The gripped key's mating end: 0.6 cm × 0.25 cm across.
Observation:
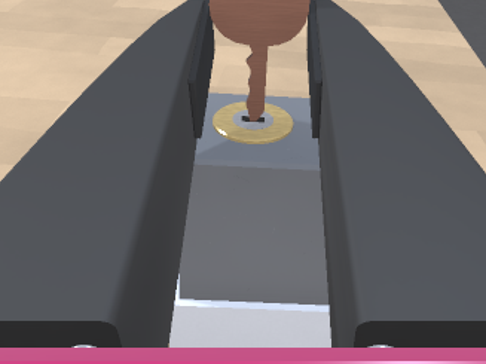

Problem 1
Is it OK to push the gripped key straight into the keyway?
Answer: Yes. It's lined up and straight, so push it straight in.

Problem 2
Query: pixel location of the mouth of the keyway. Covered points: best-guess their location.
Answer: (253, 119)

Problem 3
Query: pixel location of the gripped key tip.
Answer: (253, 118)

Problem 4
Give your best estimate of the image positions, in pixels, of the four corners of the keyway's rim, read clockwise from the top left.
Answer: (241, 116), (264, 117), (264, 122), (241, 121)

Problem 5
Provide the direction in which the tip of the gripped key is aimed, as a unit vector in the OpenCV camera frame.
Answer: [-0.06, 0.93, 0.35]

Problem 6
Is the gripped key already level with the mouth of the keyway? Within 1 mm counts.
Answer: Yes

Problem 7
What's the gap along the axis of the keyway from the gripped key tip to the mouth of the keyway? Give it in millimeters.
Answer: 0 mm

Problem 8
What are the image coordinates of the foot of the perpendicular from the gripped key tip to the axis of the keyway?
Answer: (253, 118)

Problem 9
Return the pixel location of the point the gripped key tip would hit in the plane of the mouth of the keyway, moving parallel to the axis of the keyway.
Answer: (253, 119)

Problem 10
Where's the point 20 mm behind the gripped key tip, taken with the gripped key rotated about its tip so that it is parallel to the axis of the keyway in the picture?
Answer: (256, 55)

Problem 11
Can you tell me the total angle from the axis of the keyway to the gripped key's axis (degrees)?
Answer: 0
